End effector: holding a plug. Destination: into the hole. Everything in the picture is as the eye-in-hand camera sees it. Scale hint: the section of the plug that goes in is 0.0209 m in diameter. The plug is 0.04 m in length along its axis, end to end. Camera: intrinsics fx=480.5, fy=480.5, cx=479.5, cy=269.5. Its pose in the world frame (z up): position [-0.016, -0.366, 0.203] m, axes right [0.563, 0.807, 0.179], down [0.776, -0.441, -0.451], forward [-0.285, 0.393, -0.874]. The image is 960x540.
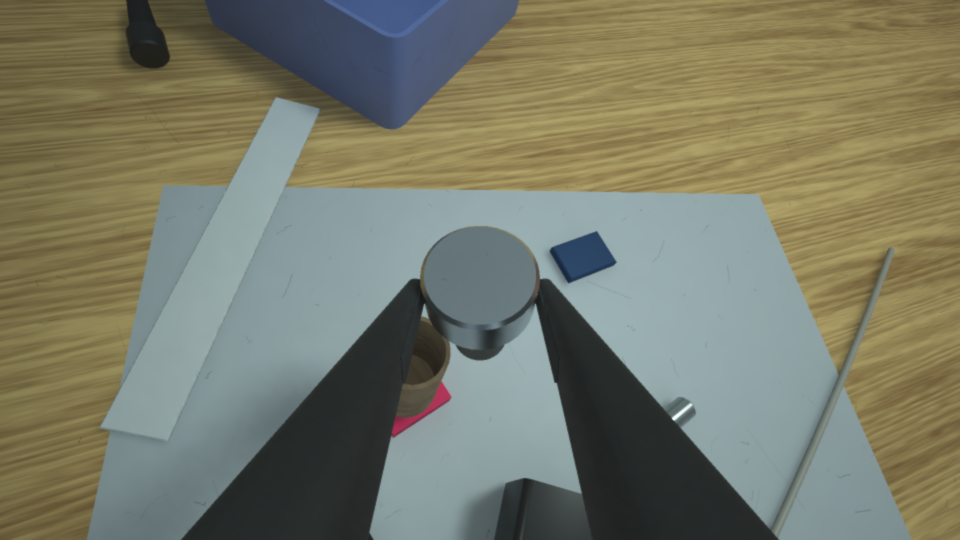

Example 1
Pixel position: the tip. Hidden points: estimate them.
[480, 335]
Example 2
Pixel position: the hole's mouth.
[412, 351]
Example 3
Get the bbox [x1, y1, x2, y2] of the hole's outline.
[378, 319, 446, 384]
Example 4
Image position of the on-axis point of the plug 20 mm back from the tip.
[480, 307]
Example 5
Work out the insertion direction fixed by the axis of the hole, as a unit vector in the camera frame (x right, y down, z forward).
[-0.18, 0.45, 0.87]
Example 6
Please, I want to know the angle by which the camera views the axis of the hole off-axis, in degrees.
17.6 degrees
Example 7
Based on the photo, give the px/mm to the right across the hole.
3.2
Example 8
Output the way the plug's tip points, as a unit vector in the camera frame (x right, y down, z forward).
[0.00, 0.50, 0.87]
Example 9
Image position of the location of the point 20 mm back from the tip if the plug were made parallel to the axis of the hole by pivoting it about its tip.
[492, 311]
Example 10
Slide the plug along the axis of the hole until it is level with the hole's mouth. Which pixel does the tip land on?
[476, 342]
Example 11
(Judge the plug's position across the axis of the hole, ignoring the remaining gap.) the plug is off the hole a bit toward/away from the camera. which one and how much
away, 10.2 mm
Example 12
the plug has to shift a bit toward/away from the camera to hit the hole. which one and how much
toward, 10.2 mm
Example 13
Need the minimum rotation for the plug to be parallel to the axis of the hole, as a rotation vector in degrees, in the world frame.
[-7, 8, 0]
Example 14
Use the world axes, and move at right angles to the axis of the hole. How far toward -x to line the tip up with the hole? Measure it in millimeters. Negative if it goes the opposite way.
8.2
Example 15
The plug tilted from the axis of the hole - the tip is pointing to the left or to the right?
Right
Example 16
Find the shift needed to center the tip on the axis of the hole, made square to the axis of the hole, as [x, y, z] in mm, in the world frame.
[-8.2, -19.2, 0.0]
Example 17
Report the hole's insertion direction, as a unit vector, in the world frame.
[0.00, 0.00, -1.00]
